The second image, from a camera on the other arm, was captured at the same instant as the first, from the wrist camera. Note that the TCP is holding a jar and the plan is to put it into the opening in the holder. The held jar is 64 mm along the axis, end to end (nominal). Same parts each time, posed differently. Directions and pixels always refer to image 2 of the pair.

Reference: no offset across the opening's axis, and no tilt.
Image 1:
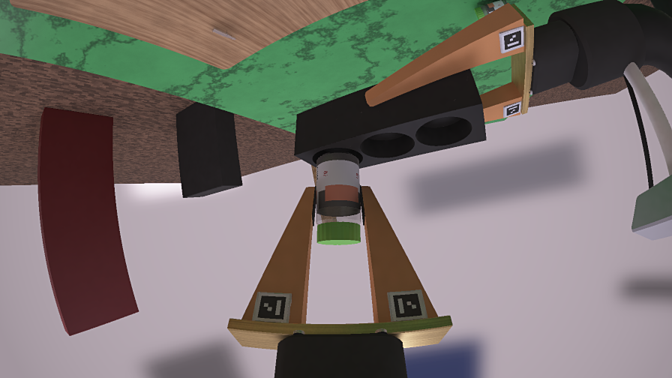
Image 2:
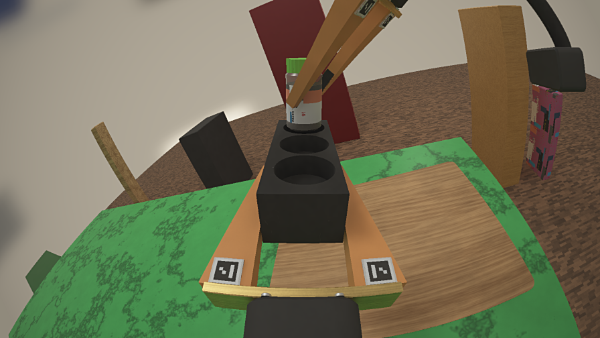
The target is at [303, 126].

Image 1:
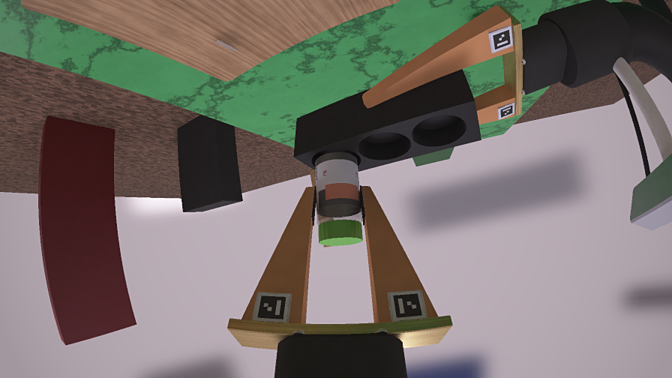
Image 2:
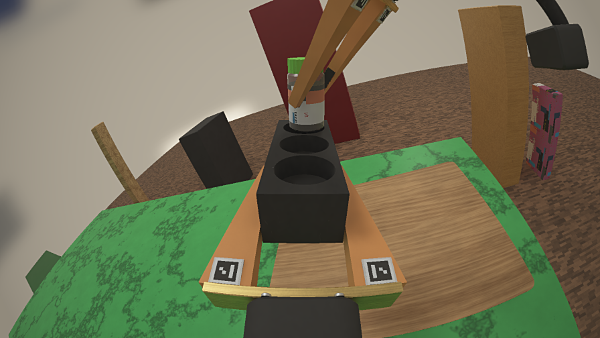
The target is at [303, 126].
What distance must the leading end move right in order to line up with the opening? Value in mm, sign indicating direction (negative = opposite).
-2.8
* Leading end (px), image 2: [306, 126]
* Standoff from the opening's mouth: 0.7 mm

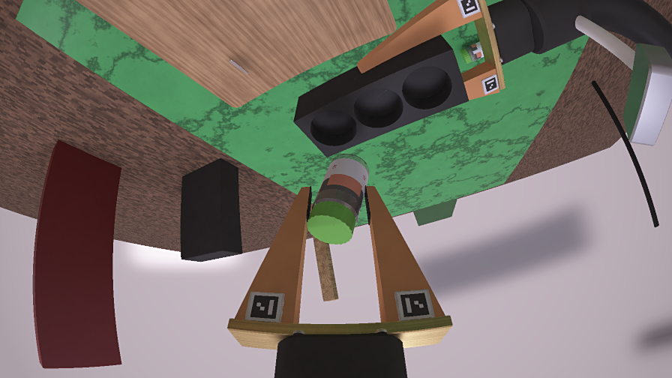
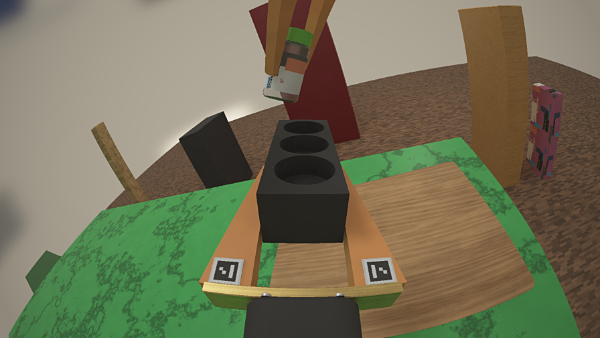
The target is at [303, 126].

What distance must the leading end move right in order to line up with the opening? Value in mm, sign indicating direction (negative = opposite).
22.2
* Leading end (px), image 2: [279, 99]
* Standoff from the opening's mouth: 27.6 mm

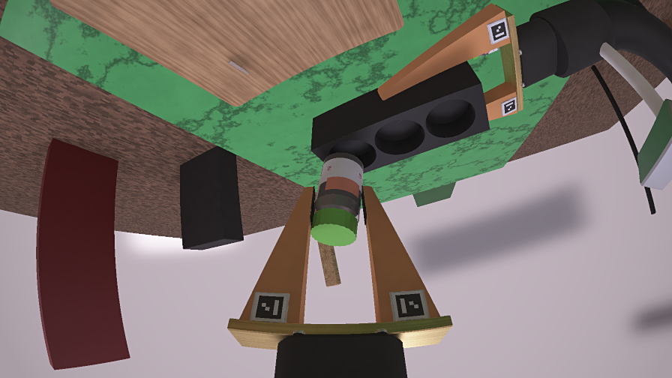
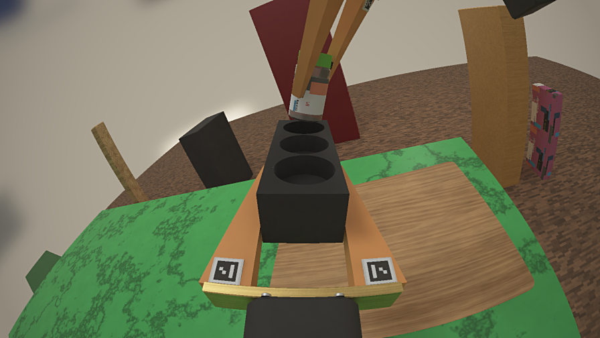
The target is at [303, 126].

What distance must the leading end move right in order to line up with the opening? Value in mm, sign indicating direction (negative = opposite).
-0.8
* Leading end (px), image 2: [304, 118]
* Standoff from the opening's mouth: 6.2 mm

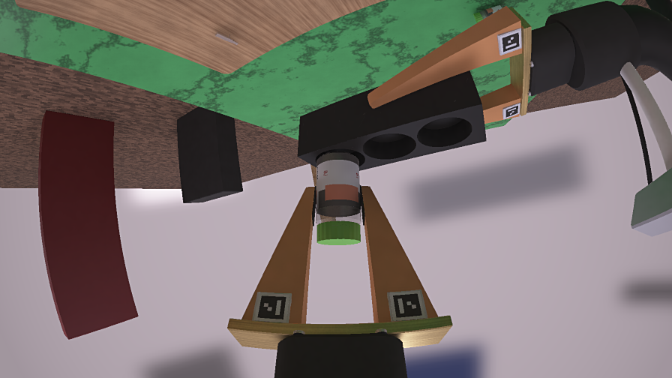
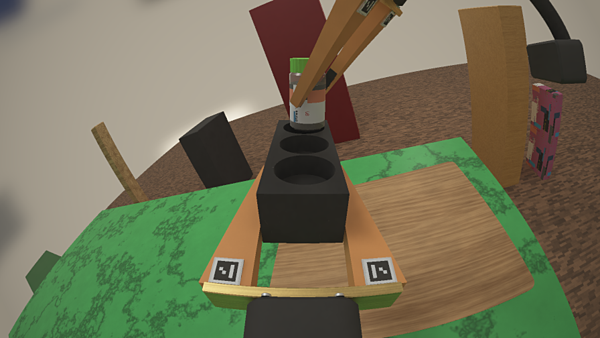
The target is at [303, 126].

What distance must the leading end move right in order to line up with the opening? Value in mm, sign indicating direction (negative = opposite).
-3.2
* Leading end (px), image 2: [307, 126]
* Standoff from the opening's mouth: 0.4 mm

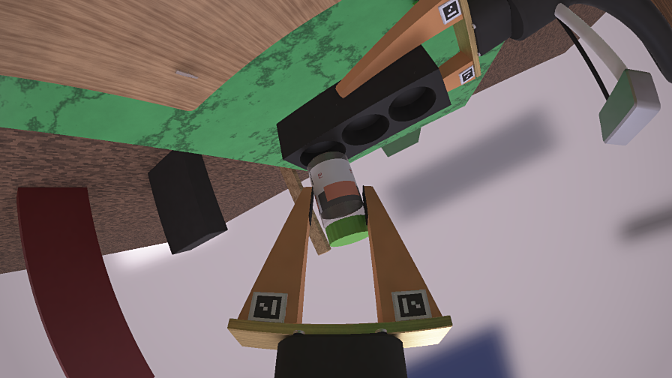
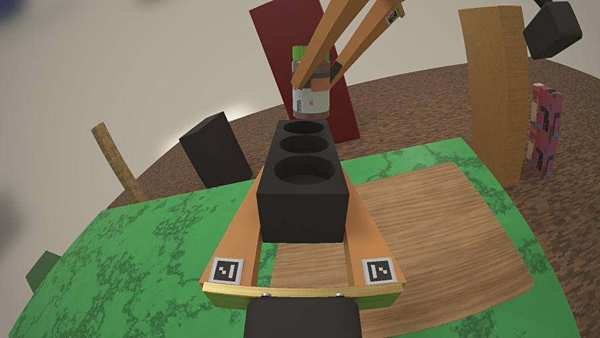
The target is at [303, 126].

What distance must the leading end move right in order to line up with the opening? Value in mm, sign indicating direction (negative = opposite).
-6.6
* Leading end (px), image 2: [311, 116]
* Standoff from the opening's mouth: 11.6 mm
